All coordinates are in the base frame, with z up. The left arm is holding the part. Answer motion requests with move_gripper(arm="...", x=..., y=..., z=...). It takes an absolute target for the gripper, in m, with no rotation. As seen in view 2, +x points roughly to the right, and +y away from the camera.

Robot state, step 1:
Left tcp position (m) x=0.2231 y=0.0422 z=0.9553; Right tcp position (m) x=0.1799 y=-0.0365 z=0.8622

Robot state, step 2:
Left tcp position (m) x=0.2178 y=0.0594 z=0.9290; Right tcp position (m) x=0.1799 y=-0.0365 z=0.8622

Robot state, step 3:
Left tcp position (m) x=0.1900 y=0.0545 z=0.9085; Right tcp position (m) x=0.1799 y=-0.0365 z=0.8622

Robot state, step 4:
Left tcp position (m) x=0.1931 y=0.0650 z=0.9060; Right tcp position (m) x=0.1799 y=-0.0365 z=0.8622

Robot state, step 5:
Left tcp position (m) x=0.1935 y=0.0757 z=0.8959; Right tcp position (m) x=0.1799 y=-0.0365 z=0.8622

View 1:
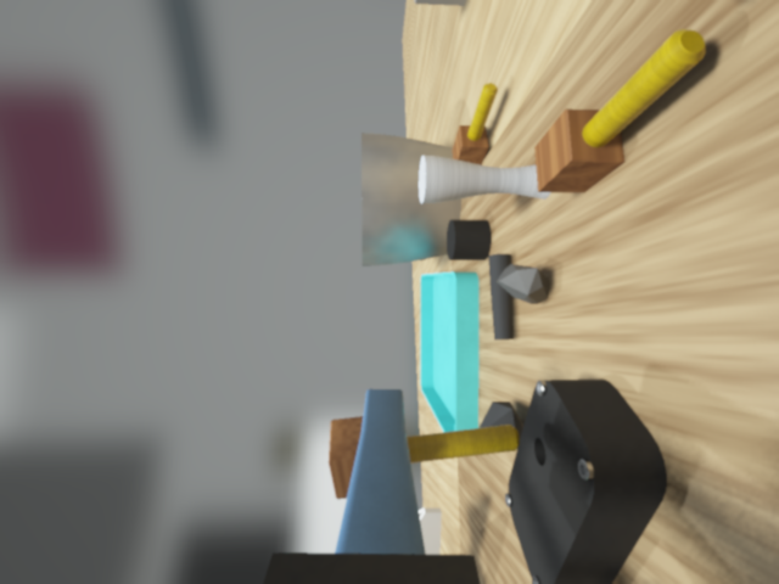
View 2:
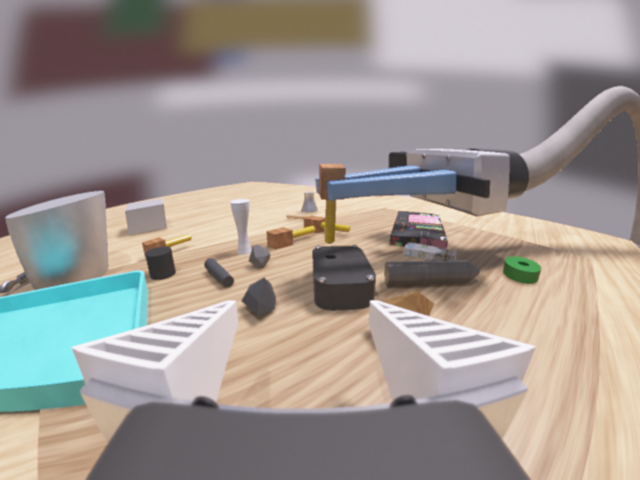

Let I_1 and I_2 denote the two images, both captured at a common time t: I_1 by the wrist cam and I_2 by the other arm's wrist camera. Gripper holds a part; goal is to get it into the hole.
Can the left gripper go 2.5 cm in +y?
move_gripper(arm="left", x=0.1935, y=0.1007, z=0.8959)
